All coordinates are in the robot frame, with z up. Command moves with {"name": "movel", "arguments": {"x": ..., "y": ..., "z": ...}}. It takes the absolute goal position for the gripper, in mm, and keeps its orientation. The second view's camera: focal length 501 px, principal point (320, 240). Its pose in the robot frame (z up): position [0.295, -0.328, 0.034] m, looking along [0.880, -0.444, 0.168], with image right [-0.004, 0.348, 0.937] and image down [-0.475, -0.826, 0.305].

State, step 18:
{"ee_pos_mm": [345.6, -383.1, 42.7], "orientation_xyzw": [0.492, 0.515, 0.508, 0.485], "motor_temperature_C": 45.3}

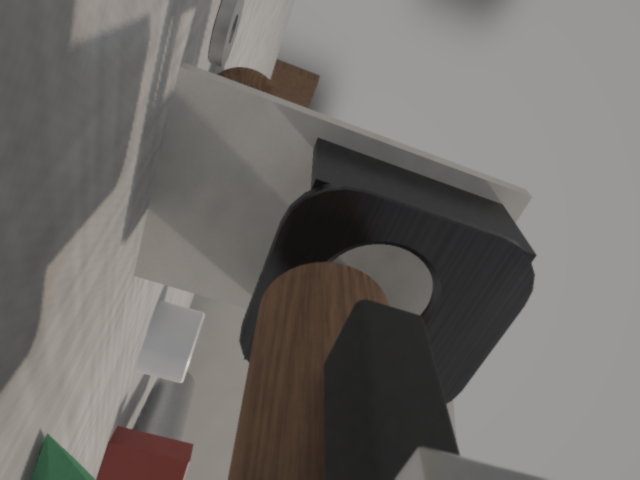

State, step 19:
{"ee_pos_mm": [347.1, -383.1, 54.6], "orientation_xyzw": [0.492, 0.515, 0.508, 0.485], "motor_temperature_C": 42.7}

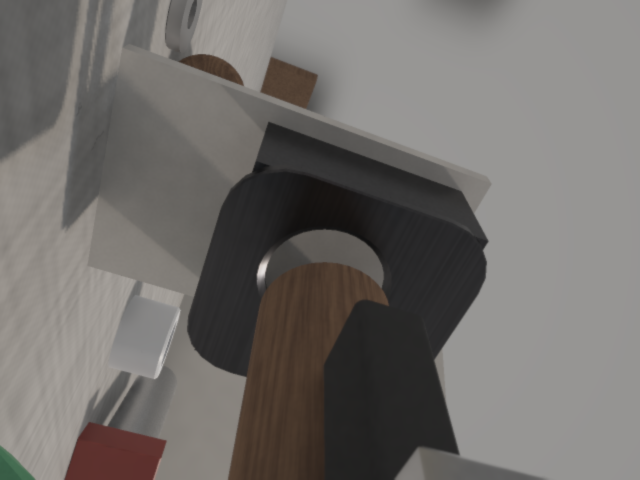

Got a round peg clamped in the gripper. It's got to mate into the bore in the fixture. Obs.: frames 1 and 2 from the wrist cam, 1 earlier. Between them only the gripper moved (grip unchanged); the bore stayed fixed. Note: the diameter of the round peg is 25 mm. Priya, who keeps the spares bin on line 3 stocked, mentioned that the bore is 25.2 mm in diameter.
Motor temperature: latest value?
42.7 C

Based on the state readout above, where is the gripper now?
[347.1, -383.1, 54.6]

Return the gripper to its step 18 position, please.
{"name": "movel", "arguments": {"x": 345.6, "y": -383.1, "z": 42.7}}

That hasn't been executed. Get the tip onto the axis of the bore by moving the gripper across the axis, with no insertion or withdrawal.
{"name": "movel", "arguments": {"x": 347.1, "y": -383.1, "z": 54.5}}

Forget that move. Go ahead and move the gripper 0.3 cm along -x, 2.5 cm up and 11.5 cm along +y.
{"name": "movel", "arguments": {"x": 344.1, "y": -268.1, "z": 79.6}}
